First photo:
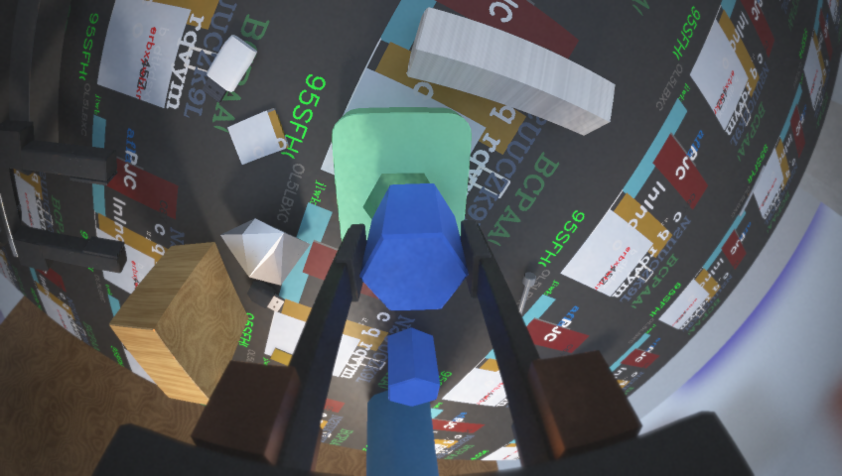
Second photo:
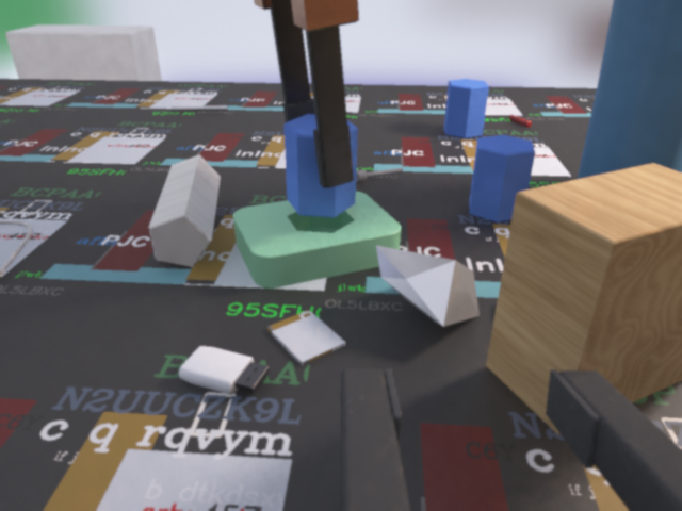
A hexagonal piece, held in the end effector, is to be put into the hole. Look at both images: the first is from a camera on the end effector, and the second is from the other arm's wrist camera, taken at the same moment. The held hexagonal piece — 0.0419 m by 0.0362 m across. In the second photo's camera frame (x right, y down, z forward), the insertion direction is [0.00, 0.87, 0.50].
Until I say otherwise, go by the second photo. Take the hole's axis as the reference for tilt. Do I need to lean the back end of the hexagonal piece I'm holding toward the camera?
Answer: No.

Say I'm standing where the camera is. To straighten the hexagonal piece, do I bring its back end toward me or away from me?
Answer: Away

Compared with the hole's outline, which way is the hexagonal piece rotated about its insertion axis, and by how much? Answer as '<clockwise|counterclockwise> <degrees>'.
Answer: counterclockwise 3

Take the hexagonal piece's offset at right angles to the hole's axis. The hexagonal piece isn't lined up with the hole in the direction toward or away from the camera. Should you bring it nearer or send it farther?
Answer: Nearer

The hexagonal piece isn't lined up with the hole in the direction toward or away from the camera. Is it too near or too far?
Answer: Too far

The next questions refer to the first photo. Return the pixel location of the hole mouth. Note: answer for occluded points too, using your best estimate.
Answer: (403, 206)

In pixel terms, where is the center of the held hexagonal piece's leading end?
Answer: (413, 216)

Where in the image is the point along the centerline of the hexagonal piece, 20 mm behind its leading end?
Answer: (413, 236)

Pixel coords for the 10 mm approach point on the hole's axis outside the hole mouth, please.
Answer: (403, 214)

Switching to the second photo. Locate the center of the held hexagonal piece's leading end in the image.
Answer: (321, 203)

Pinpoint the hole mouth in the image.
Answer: (320, 218)

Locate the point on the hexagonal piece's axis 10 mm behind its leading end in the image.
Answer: (321, 188)

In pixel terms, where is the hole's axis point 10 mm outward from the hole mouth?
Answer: (320, 203)

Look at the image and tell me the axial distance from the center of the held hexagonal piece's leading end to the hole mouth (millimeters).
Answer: 7.5

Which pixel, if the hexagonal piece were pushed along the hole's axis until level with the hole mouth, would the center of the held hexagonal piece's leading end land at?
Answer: (321, 214)

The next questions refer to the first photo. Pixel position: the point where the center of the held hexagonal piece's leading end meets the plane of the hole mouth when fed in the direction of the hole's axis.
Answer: (412, 210)

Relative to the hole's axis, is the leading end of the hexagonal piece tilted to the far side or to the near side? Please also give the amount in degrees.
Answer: 1 degree to the far side
